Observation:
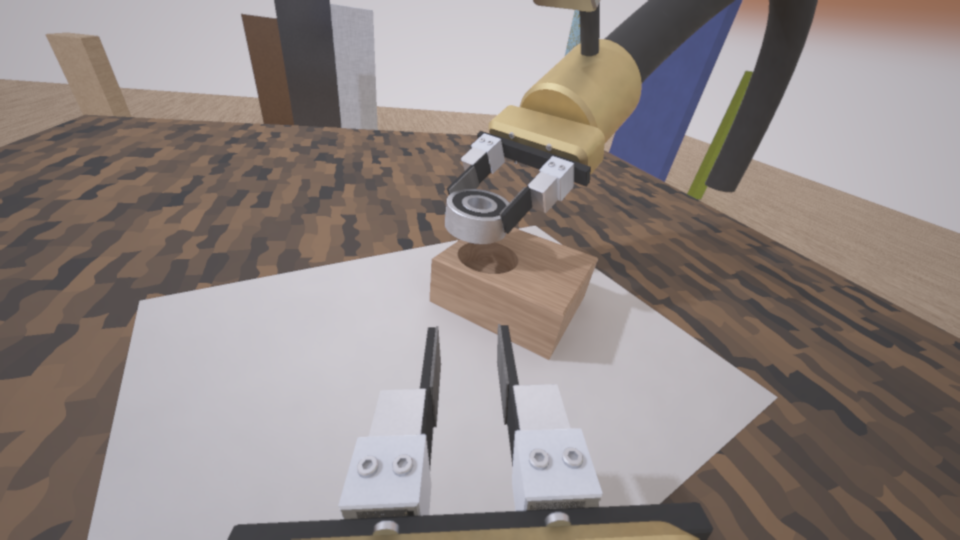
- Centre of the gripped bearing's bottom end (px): [476, 226]
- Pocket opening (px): [488, 256]
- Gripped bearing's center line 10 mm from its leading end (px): [477, 214]
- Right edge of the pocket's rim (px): [518, 260]
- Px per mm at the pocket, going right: 1.3
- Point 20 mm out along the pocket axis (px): [491, 233]
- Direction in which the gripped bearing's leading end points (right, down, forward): [-0.15, 0.78, 0.60]
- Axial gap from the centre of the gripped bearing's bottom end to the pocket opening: 21 mm
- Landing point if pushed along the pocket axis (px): [472, 249]

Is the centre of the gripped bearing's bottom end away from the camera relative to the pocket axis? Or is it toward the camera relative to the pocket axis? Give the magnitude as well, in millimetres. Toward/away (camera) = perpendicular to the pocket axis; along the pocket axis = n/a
6 mm away

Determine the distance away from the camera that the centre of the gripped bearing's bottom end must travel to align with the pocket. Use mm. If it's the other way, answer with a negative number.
-6

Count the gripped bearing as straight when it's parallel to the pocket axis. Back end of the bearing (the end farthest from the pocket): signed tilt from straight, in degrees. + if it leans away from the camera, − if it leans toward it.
-4°

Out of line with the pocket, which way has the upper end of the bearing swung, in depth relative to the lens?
Toward the lens
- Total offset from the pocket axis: 14 mm
